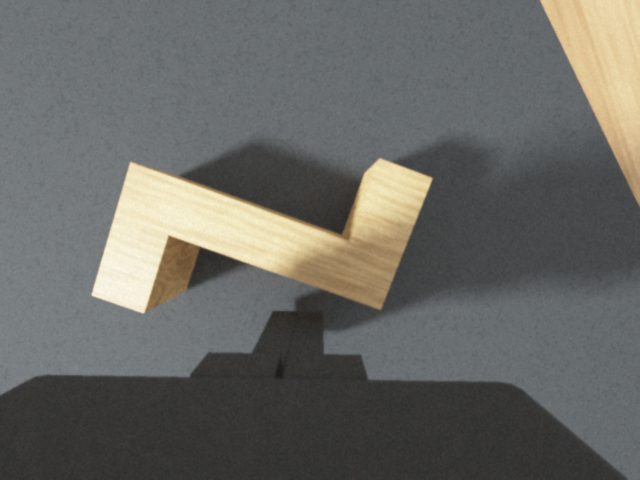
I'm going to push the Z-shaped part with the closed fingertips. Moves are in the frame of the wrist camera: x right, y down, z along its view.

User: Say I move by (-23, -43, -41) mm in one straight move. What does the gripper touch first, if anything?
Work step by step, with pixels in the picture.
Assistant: Path of the gripper's tip: (297, 327) to (218, 239)
Height above the table: 7 mm to 44 mm
After 30 mm, a finger hits the Z-shaped part at (297, 275).
Answer: The Z-shaped part

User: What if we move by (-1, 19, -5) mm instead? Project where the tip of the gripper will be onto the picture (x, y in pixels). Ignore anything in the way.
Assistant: (295, 370)

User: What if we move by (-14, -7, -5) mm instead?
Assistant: (266, 315)

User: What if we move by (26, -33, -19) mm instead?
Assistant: (356, 264)

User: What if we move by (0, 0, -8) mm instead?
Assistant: (296, 333)
